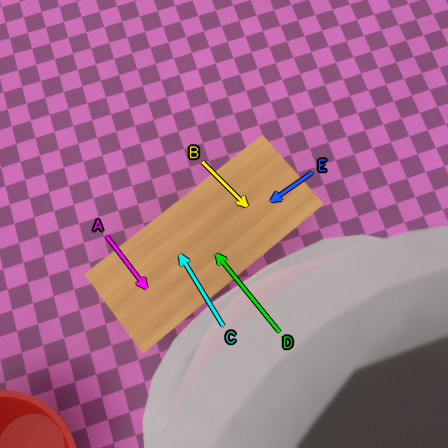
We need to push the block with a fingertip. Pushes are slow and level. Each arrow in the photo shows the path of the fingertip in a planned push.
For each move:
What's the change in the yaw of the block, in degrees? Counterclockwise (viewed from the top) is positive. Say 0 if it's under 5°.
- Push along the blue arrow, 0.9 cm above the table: 0
